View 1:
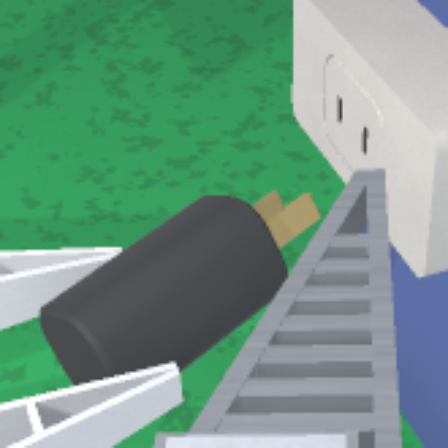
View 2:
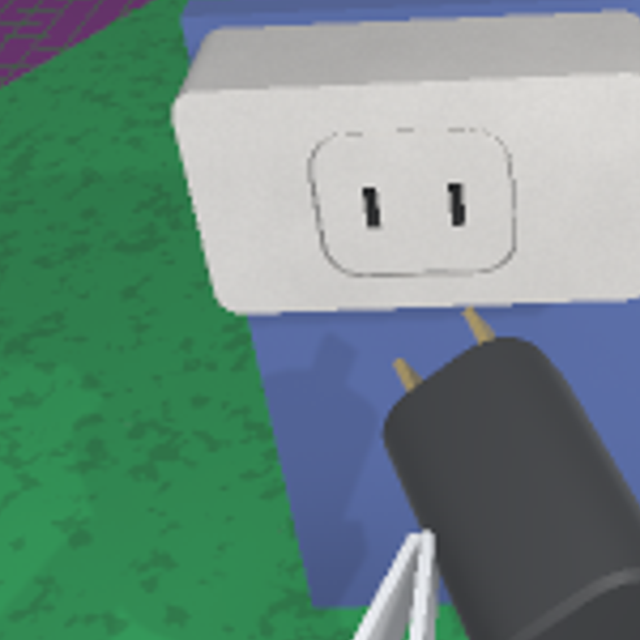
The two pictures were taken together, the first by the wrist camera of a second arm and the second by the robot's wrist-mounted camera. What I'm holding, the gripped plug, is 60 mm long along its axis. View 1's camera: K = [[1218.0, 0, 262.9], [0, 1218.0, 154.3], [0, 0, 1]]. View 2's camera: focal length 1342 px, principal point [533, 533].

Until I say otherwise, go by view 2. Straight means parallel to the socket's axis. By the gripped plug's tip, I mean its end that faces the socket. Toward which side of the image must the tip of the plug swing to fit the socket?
Right
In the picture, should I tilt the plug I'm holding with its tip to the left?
No
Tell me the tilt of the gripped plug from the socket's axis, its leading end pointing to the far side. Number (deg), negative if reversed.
-3
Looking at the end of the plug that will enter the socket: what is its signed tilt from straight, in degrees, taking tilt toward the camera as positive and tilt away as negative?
3°
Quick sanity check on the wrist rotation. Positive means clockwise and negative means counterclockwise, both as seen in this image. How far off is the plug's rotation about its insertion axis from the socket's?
-28°
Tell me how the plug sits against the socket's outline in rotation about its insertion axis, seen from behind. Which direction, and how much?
Counterclockwise, 28 degrees
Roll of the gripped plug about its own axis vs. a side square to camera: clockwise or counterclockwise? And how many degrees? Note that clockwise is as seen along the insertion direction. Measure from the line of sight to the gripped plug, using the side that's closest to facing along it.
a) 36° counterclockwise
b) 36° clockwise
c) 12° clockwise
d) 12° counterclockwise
d
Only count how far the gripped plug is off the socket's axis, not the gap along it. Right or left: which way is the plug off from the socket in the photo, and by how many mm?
Right, 6.4 mm
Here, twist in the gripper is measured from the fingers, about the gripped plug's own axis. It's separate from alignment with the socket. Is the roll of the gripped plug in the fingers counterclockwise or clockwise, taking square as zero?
counterclockwise
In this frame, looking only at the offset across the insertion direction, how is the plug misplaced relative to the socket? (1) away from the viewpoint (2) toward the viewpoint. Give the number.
1
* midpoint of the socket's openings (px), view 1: [352, 124]
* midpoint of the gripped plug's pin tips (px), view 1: [297, 203]
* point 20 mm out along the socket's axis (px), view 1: [267, 145]
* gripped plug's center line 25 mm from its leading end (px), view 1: [213, 264]
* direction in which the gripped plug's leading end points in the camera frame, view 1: [0.72, -0.50, 0.48]
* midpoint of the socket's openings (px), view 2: [414, 206]
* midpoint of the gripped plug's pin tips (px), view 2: [441, 344]
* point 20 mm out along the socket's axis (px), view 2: [404, 278]
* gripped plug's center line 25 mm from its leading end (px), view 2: [499, 457]
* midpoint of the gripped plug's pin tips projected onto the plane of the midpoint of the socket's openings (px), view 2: [447, 291]
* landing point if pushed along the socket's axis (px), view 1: [356, 187]
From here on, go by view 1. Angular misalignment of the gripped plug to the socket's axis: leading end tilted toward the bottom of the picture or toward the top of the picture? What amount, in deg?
19° up
